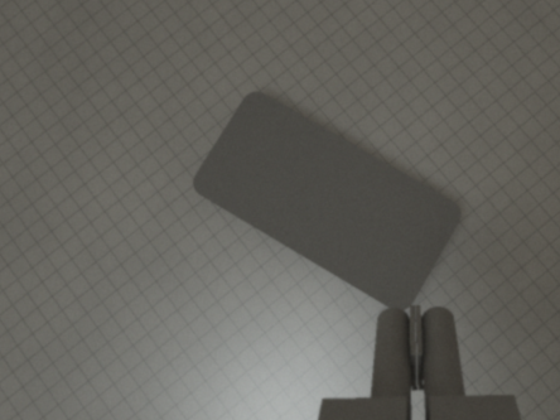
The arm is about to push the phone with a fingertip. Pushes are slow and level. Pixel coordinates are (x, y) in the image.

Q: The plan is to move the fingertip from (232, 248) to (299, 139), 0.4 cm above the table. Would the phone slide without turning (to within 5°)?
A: No.
